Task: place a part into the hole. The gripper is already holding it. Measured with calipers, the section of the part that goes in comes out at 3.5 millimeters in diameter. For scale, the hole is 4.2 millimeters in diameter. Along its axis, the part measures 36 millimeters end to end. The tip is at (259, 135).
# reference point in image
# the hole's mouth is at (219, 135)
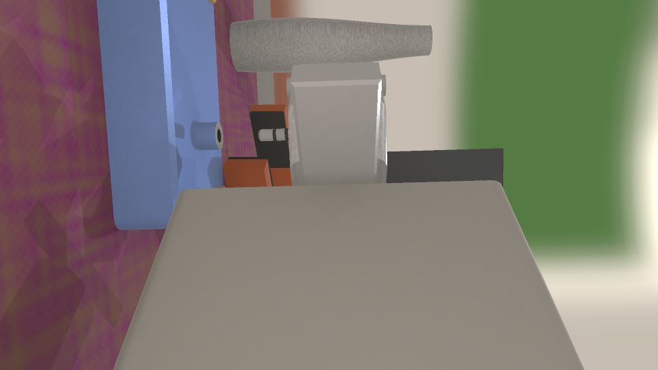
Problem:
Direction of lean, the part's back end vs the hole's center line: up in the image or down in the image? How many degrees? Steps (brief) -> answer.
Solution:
Tip at (259, 135)
10 mm back along its center line: (293, 134)
If it were straight, that would be at (293, 134)
The difference has a component of 0.2 px up in the image
At about 3.43 px/mm, that's 0.2 / 3.43 = 0.1 mm
Its back end leans asin(0.1 / 10) = 1° that way, so its tip points down in the image
Answer: up, 1 degree

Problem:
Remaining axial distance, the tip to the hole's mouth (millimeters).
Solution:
11.9 mm

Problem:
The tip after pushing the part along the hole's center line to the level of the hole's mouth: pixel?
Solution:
(219, 136)

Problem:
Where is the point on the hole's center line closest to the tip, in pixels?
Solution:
(259, 134)
